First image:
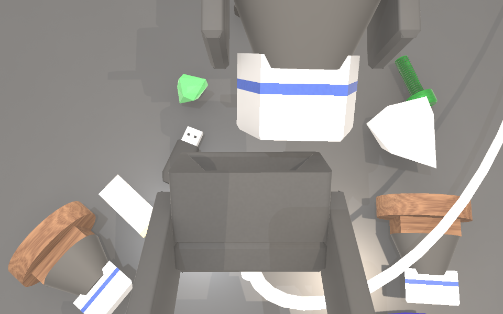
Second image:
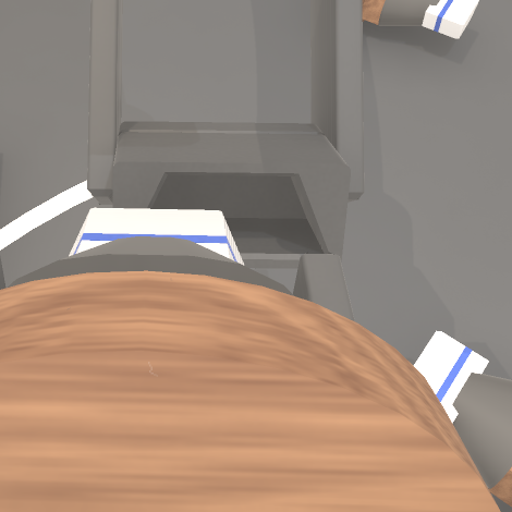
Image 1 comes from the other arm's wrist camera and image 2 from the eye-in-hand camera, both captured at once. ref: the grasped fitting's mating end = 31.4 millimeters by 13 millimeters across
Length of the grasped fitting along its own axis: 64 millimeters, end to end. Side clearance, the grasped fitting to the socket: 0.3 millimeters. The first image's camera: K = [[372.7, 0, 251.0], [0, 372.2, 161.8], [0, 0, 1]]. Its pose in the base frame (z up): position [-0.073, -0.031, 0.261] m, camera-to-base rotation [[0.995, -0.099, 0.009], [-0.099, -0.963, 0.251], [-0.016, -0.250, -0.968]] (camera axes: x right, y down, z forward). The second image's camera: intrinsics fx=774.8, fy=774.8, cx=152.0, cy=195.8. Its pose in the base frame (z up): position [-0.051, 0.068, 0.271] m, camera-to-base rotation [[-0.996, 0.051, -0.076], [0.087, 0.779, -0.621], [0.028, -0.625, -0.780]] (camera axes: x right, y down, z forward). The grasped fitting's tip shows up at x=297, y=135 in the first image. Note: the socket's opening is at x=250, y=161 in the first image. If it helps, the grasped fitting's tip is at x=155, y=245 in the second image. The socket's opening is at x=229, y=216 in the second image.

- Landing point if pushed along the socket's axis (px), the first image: x=296, y=158
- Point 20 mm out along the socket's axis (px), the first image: x=250, y=80

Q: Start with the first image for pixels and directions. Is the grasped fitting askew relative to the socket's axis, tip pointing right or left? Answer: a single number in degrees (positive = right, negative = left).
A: -1

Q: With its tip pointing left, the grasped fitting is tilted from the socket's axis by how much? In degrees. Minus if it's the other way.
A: 1

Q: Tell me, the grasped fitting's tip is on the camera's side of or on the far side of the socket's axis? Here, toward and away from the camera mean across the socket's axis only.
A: Far side

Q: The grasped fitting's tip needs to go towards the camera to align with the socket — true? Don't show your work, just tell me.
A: Yes
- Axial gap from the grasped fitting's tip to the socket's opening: 0.006 m
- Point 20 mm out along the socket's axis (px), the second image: x=242, y=269
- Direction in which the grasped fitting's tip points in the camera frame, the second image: [0.02, -0.34, 0.94]
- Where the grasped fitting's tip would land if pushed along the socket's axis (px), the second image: x=155, y=230
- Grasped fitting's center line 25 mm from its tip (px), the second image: x=151, y=325
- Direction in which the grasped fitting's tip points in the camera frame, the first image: [-0.02, 0.96, 0.29]
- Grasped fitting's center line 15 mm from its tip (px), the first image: x=301, y=74

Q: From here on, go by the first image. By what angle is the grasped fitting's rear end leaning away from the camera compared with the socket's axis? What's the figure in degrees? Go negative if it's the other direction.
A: 0
